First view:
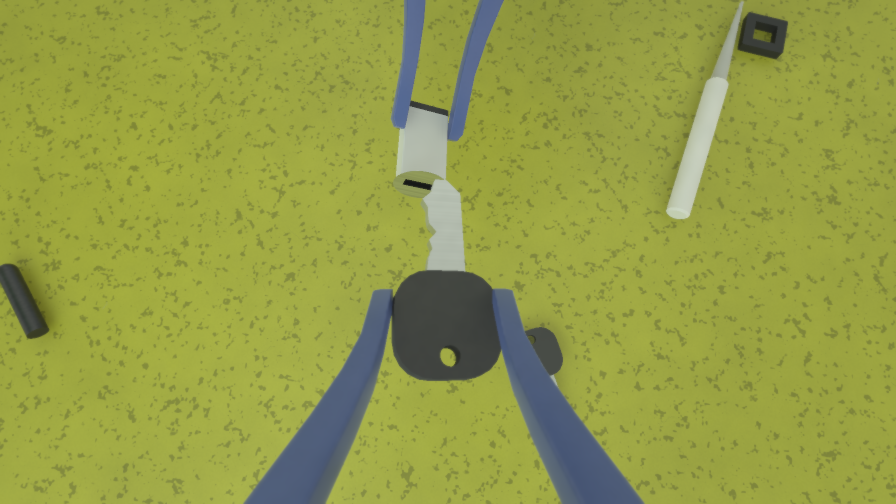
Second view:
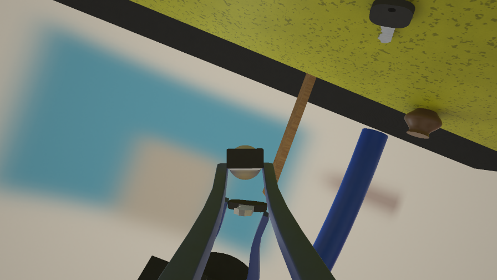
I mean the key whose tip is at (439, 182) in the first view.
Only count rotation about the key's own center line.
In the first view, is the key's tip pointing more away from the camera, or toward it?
Away

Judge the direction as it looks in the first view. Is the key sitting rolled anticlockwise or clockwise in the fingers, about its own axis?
Clockwise

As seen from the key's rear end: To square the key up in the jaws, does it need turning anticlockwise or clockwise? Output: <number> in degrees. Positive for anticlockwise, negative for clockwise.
14

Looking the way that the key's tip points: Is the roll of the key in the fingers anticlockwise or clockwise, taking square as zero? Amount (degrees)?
14 degrees clockwise
